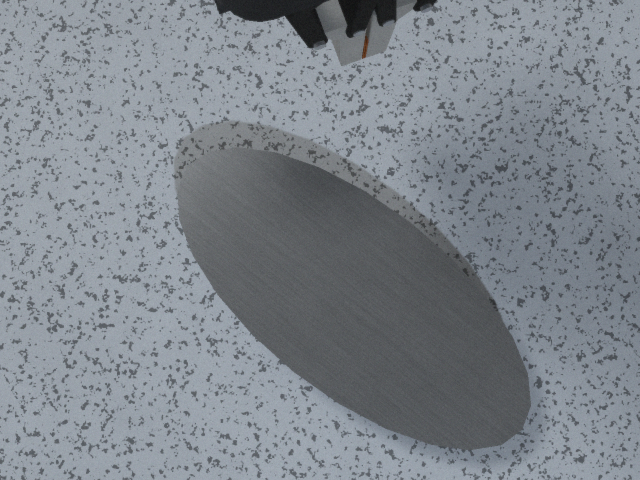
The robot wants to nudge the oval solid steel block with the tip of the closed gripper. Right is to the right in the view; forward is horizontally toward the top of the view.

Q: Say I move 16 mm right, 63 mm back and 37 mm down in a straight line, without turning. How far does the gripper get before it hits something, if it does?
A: All the way
